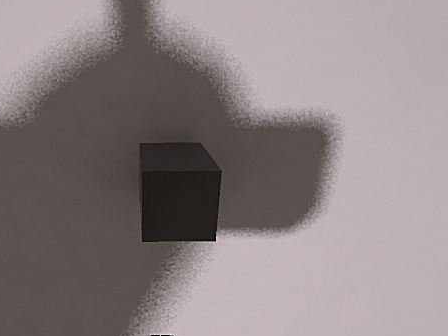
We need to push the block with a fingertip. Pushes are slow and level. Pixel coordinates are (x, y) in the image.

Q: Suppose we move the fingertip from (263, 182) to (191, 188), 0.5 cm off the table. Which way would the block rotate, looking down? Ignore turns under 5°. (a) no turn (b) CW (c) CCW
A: b
